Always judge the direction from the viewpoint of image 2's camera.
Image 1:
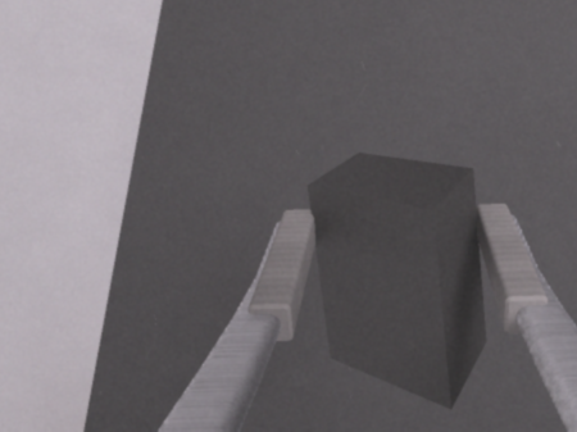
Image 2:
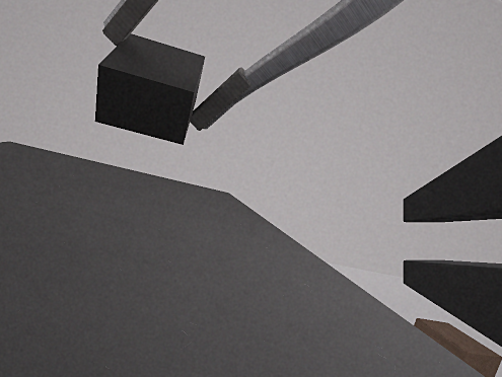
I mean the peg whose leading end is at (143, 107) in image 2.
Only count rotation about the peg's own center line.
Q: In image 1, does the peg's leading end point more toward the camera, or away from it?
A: Away
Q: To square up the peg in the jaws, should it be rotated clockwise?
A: Yes
